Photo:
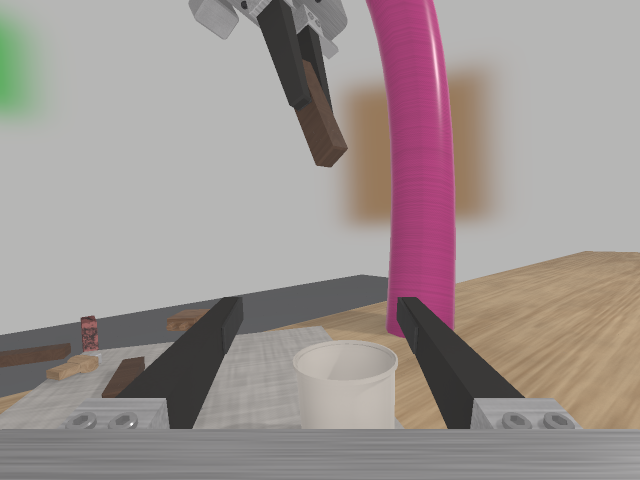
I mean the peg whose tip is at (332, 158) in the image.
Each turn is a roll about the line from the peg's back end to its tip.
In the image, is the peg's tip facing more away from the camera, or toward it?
Toward

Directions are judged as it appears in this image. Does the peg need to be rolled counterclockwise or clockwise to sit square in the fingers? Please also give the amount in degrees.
Clockwise, 16°
